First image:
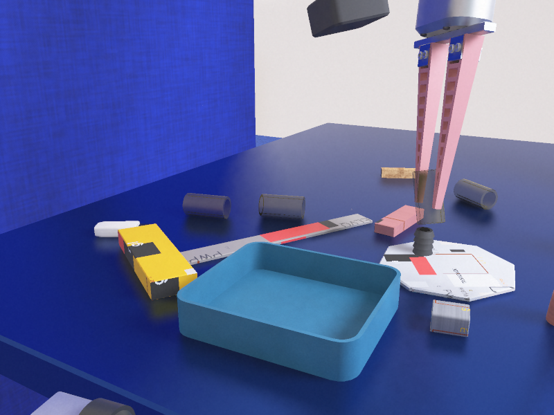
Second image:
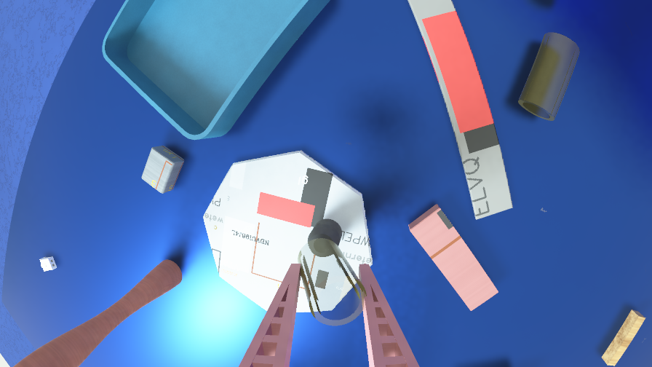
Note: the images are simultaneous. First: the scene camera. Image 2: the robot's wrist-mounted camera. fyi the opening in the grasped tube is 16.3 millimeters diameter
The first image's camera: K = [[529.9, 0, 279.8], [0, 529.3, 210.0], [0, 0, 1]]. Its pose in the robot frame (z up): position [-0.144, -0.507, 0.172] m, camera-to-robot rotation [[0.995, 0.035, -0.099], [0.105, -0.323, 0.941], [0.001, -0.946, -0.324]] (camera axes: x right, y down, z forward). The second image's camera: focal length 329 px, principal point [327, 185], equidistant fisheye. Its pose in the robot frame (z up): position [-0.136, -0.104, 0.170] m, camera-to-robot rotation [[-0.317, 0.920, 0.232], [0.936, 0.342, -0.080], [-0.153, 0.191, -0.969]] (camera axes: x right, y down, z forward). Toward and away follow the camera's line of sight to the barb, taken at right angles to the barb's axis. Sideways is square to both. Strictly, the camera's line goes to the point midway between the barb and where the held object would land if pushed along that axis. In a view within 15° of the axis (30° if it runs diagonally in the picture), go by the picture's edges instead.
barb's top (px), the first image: [424, 229]
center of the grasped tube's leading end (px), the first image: [431, 223]
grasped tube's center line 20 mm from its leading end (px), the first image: [428, 197]
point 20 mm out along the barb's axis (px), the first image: [427, 205]
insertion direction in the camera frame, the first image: [0.00, 0.95, 0.32]
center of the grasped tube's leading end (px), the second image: [319, 259]
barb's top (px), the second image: [321, 245]
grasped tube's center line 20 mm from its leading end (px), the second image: [327, 276]
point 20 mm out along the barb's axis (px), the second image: [313, 262]
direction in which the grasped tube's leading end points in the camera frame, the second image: [-0.18, -0.17, 0.97]
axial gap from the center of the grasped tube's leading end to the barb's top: 5.1 mm
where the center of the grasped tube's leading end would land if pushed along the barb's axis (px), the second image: [321, 254]
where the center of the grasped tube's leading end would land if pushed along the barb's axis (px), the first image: [430, 229]

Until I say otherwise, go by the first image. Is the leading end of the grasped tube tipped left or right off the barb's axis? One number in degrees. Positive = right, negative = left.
10

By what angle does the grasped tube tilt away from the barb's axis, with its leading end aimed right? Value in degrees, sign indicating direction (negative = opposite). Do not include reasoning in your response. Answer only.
10

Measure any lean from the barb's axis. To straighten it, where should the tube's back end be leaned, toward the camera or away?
It should be leaned toward the camera.

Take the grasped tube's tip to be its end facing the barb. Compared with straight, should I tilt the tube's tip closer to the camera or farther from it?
Farther from the camera.

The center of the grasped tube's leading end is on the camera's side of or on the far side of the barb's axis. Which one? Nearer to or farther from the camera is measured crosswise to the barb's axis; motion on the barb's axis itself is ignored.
far side

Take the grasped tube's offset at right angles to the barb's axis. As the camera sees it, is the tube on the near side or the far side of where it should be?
the far side

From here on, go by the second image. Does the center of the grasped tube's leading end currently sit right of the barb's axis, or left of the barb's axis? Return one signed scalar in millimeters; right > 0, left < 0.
1.9

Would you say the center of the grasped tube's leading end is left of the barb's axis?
no
